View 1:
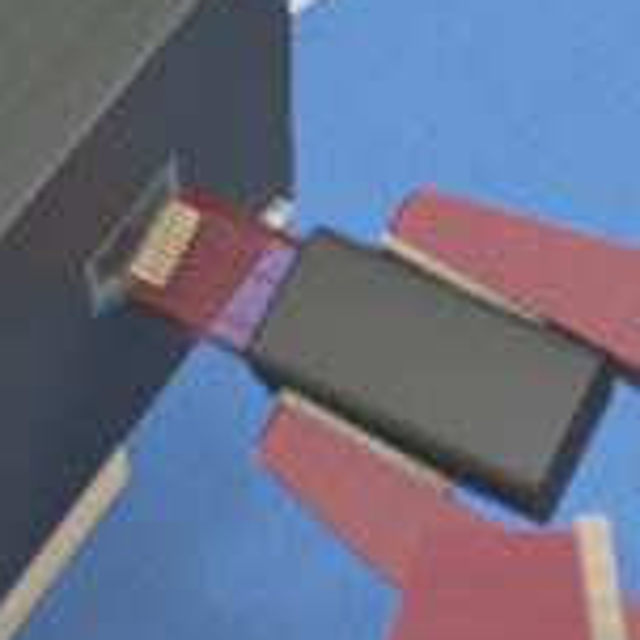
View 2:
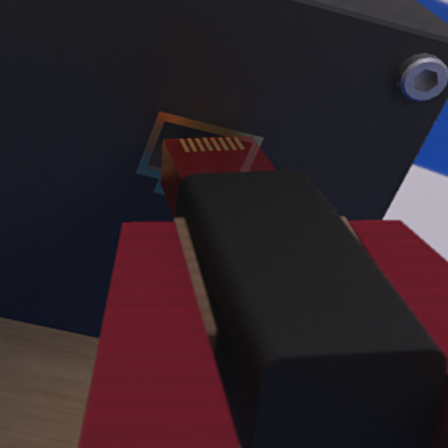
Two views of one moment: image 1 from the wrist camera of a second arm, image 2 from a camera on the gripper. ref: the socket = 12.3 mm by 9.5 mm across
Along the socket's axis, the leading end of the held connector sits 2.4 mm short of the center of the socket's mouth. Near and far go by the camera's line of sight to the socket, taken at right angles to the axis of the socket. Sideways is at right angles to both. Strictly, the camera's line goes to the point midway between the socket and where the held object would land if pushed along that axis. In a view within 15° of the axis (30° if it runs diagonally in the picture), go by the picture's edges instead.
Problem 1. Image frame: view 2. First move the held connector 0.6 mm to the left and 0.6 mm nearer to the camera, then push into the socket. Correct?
Not yet. That move goes the wrong way. Tilt the held connector's tail end 4° to the left, pivoting on its tip. Twist it 16° clockwise, as seen from its tail end. Shift the held connector 0.6 mm to the left and 0.6 mm further from the camera. Then push it straight in.
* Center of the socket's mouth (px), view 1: (133, 238)
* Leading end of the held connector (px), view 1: (154, 244)
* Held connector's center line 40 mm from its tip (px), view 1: (530, 420)
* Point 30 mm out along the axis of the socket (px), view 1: (402, 385)
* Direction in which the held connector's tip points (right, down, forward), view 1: [-0.87, -0.38, 0.30]
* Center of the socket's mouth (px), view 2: (199, 155)
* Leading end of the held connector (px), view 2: (205, 159)
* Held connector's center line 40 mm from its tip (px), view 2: (324, 378)
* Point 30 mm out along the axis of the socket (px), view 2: (257, 304)
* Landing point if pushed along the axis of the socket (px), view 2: (201, 150)
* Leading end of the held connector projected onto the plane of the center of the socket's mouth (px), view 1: (133, 233)
